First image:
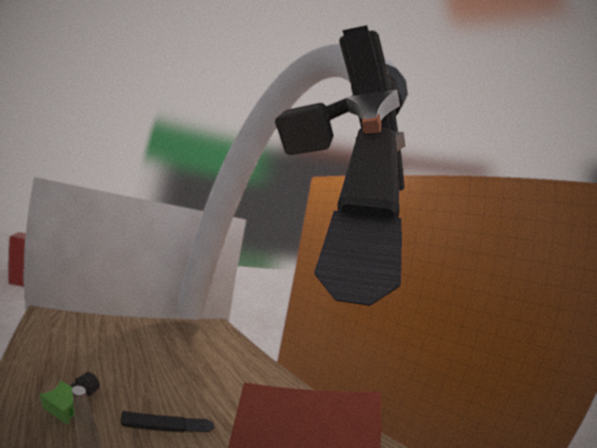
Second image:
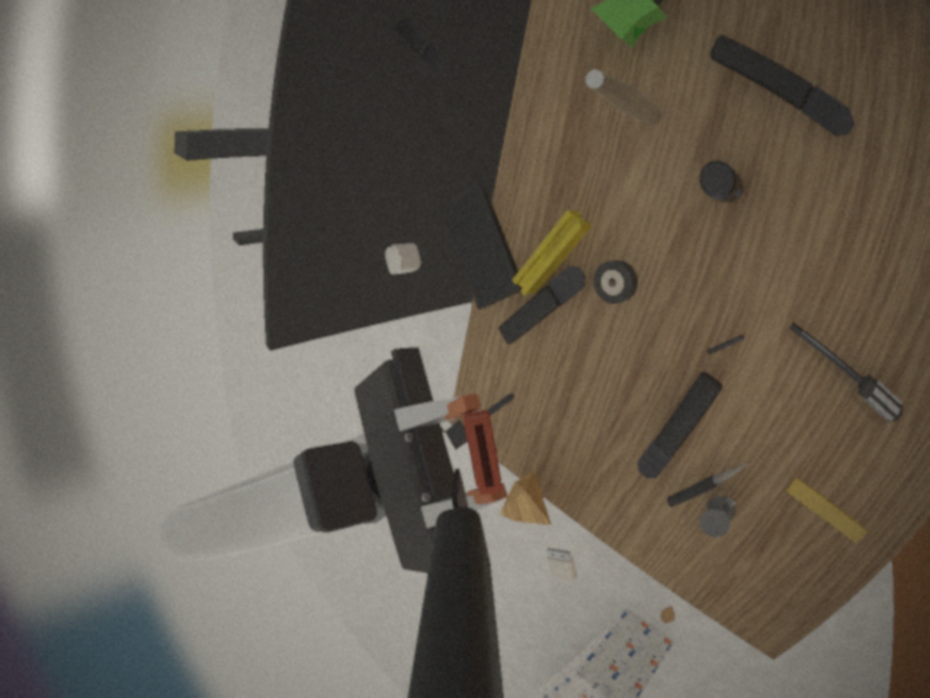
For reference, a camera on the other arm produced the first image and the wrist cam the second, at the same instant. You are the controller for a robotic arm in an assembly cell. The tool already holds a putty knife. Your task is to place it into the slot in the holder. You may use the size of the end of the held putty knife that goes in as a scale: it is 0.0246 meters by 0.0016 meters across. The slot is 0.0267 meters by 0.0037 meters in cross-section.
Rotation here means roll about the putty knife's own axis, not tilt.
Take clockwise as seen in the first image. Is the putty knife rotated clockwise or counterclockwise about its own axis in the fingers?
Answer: Clockwise
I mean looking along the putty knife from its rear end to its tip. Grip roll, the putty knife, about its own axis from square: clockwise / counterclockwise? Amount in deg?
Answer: Counterclockwise, 12 degrees
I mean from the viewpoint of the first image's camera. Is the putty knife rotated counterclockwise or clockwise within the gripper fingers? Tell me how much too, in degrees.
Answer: Clockwise, 12 degrees
